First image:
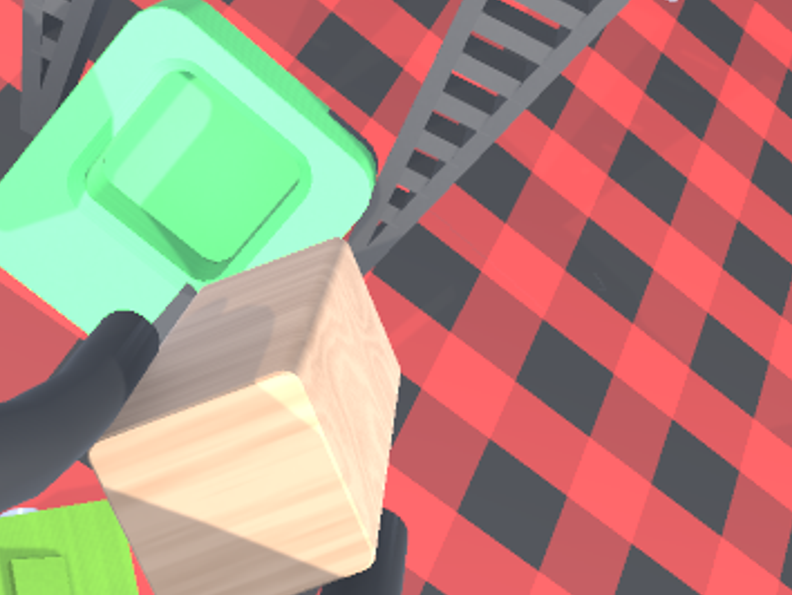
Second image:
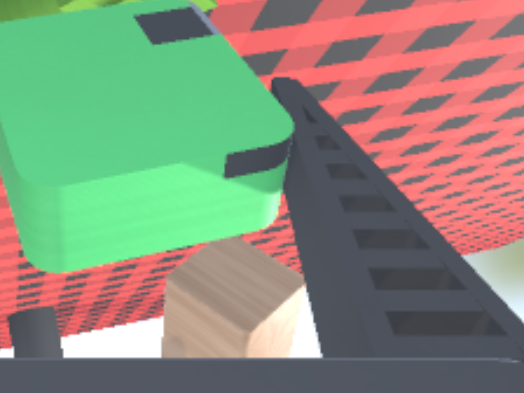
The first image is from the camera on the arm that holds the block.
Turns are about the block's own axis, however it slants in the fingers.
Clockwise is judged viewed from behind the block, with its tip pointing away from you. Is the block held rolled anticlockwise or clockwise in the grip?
Clockwise
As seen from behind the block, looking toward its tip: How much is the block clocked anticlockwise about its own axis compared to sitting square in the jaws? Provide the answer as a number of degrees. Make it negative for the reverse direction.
-28
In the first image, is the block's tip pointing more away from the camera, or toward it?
Away
